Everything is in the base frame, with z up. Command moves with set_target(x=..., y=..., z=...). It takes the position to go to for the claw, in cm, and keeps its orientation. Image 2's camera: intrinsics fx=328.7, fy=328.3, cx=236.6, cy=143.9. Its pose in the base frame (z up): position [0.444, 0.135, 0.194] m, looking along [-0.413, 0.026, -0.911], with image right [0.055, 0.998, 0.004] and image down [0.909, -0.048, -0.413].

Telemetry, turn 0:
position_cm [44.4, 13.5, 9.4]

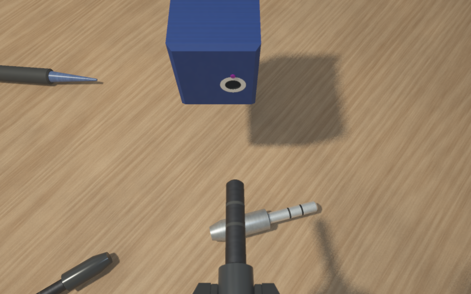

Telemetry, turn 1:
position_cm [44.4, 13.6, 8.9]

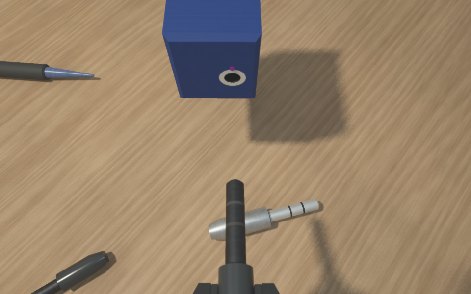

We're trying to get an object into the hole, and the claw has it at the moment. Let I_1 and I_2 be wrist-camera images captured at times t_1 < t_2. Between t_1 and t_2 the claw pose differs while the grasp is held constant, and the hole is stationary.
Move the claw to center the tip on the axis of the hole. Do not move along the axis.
set_target(x=44.4, y=13.5, z=9.0)
